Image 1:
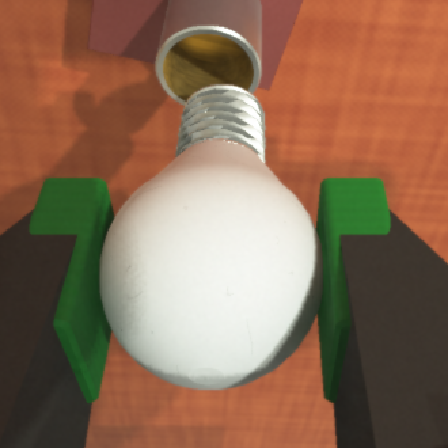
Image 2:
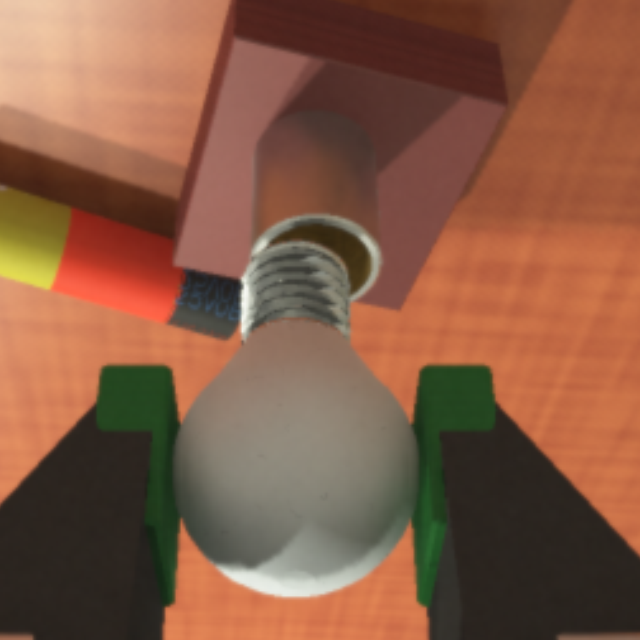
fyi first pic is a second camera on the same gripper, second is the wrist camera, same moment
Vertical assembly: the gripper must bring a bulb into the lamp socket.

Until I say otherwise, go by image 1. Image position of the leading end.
(223, 114)
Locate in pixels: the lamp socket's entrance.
(208, 72)
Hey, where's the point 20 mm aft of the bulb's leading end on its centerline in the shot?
(217, 205)
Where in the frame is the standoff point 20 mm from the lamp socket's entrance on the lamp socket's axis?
(199, 154)
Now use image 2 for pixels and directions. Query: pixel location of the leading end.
(296, 276)
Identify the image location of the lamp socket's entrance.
(315, 266)
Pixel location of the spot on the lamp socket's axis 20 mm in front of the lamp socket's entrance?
(317, 380)
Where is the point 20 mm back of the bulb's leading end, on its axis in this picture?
(296, 397)
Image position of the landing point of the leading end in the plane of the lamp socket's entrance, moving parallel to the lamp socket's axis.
(296, 243)
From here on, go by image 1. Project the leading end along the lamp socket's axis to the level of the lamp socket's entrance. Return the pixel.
(225, 92)
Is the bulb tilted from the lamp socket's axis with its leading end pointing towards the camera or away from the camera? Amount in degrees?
0°
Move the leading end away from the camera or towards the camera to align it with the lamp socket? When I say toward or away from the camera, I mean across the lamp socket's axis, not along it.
towards
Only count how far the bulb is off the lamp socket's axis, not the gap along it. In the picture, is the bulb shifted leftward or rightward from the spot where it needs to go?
It's shifted rightward.
